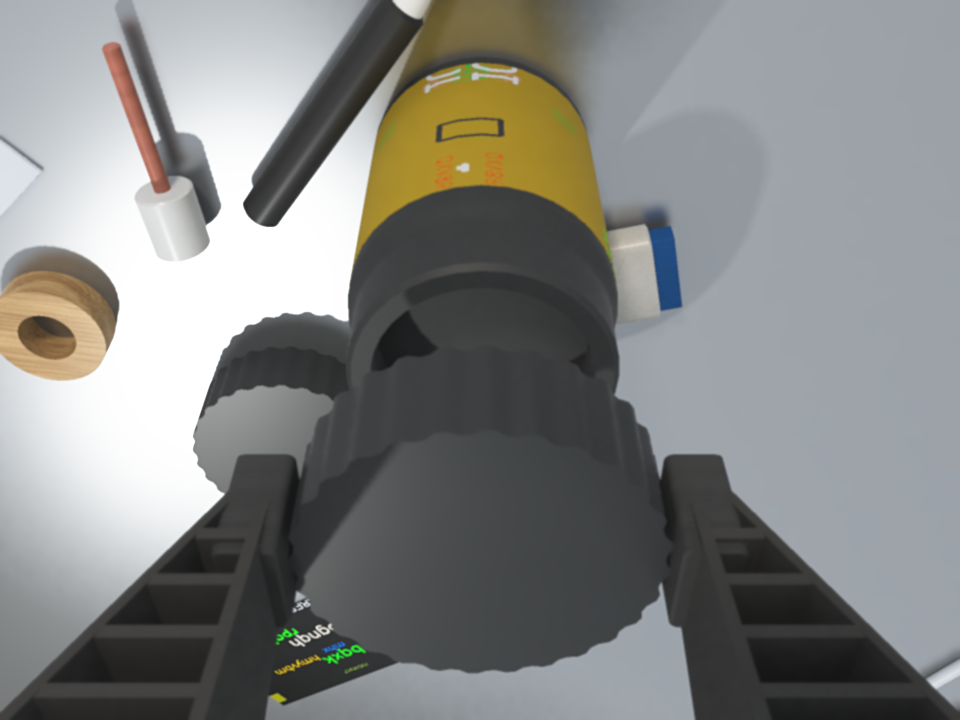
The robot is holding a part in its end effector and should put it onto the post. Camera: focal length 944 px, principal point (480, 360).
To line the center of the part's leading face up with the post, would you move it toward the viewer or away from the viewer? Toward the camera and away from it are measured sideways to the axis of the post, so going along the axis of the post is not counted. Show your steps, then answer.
Leading end at (480, 480), post at (482, 379)
Gap along the axis ≈ 28.0 mm
Pushed straight on, it lands at (480, 369)
Its miss has a component of 10.2 px toward the viewer
Scale that way ≈ 4.04 px/mm
Offset = 10.2 / 4.04 = 2.5 mm
Final answer: away
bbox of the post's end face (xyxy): [351, 271, 613, 470]
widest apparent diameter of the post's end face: 263 px
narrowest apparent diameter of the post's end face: 199 px
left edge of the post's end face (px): (351, 380)
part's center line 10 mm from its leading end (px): (480, 528)
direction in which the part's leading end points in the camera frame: [0.00, -0.64, 0.77]
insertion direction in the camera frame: [0.00, -0.64, 0.77]
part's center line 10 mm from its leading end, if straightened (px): (480, 528)
